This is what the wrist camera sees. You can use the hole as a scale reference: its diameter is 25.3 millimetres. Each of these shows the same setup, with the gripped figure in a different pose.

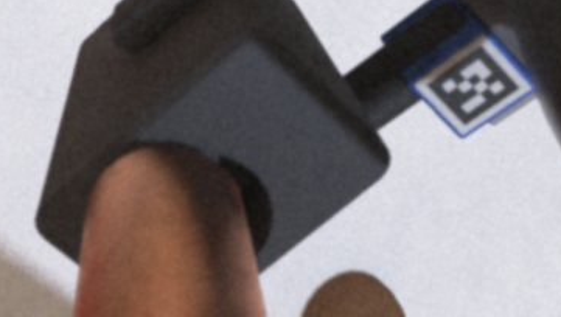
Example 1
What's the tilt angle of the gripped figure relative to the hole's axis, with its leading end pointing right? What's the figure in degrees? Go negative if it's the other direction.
0
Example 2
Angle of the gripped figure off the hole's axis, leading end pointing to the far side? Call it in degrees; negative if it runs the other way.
+1
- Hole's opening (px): [194, 220]

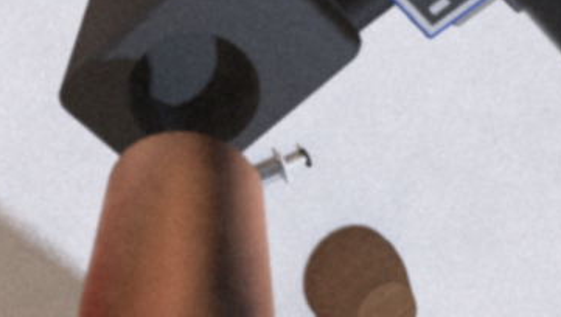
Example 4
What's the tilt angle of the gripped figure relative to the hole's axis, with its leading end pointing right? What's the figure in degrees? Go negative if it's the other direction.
+5
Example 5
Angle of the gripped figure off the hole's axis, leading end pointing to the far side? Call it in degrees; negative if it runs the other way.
-5
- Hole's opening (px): [194, 93]

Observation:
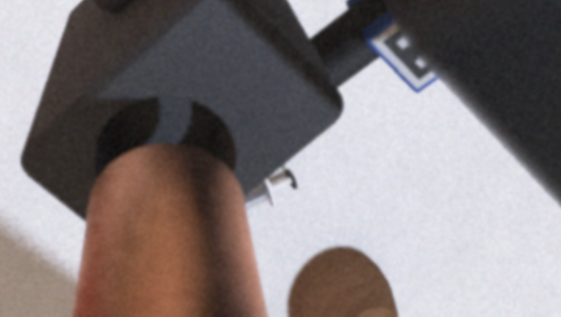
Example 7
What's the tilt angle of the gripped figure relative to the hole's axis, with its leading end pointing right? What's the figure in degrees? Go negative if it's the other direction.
0
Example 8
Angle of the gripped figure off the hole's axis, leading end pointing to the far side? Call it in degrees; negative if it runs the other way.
0
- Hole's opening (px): [165, 159]

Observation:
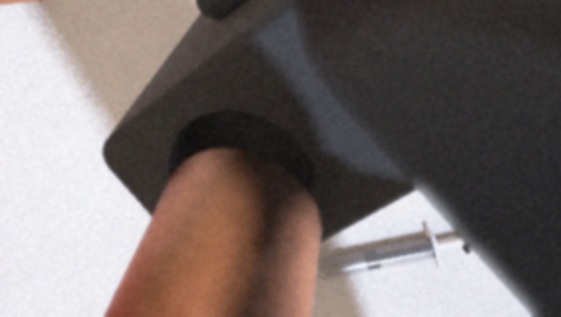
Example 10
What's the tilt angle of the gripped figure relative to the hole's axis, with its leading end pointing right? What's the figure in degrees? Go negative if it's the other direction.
-1
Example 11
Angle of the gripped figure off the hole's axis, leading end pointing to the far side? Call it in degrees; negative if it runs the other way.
0
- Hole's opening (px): [240, 179]

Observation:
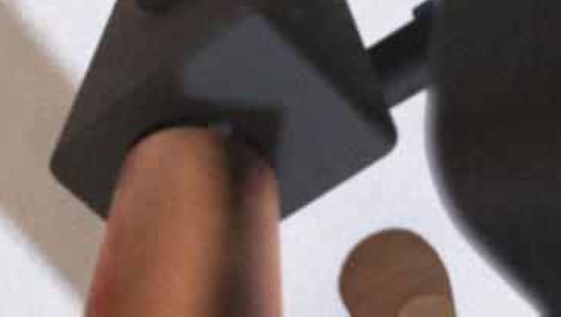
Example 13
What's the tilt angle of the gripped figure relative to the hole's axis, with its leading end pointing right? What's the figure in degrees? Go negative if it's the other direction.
+2
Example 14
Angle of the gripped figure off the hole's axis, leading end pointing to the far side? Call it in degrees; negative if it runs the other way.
-4
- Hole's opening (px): [197, 178]
